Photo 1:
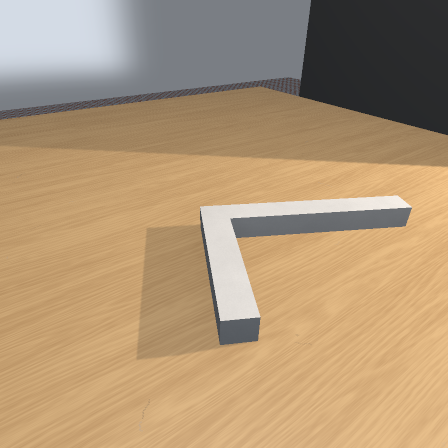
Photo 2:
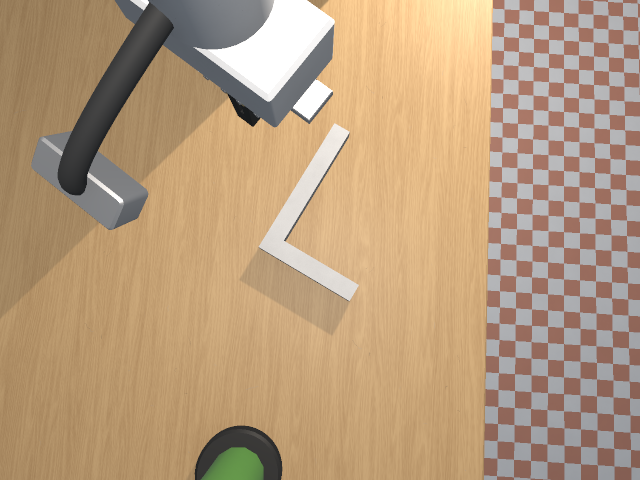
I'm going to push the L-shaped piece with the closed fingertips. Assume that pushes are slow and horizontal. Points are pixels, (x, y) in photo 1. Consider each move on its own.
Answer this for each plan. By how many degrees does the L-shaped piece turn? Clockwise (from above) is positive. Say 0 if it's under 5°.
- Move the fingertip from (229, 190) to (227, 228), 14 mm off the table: -18
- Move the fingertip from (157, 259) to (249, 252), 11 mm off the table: -7
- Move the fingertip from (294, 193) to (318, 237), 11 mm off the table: 23
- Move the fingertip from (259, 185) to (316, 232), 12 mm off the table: 21
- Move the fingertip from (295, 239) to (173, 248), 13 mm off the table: 7
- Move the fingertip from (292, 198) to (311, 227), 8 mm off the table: 15
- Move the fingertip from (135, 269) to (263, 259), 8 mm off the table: -11
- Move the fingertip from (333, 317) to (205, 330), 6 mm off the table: 18
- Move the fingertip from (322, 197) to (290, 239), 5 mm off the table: 9
